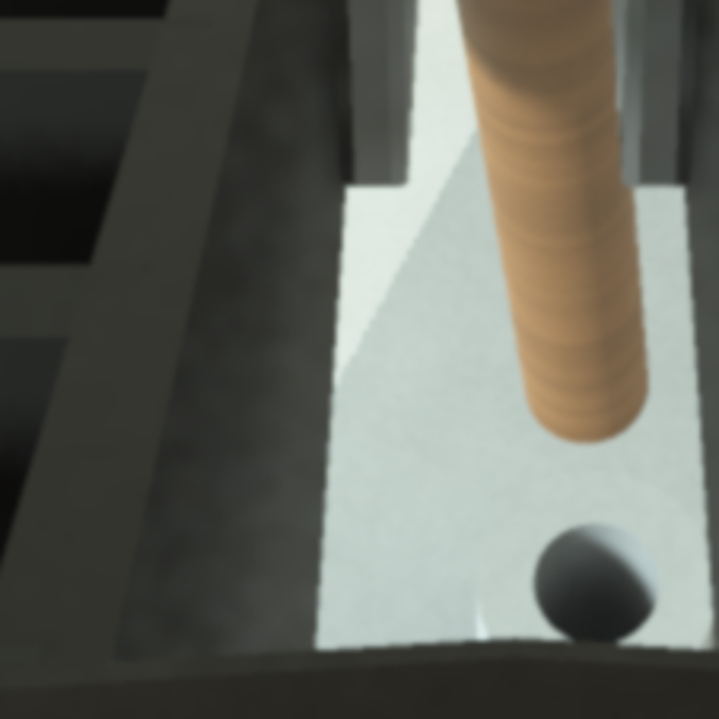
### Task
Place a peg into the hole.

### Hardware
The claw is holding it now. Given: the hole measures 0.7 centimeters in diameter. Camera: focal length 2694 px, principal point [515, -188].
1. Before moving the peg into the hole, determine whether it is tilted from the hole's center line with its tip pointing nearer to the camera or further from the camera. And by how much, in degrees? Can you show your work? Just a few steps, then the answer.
Tip at [586, 384]
30 mm back along its center line: [549, 89]
If it were straight, that would be at [602, 46]
The difference has a component of 44.4 px nearer to the camera
At about 21.73 px/mm, that's 44.4 / 21.73 = 2.0 mm
Its upper end leans asin(2.0 / 30) = 4° that way, so its tip points further from the camera
Answer: 4 degrees further

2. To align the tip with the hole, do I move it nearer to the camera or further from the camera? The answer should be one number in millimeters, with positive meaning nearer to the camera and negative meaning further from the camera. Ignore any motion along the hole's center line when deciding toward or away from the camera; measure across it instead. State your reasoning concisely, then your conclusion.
Tip at [586, 384], hole at [596, 583]
Gap along the axis ≈ 25.3 mm
Pushed straight in, it lands at [577, 586]
Its miss has a component of 3.9 px nearer to the camera
Scale that way ≈ 17.39 px/mm
Offset = 3.9 / 17.39 = 0.2 mm
Answer: -0.2

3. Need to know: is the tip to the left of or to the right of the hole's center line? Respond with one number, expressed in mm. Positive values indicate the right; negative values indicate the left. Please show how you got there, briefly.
Tip at [586, 384], hole at [596, 583]
Gap along the axis ≈ 25.3 mm
Pushed straight in, it lands at [577, 586]
Its miss has a component of 18.8 px to the left
Scale that way ≈ 18.02 px/mm
Offset = 18.8 / 18.02 = 1.0 mm
Answer: -1.0
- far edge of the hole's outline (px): [599, 523]
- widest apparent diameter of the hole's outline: 126 px
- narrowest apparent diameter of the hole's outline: 121 px
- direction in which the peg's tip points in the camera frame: [0.07, 0.56, 0.83]
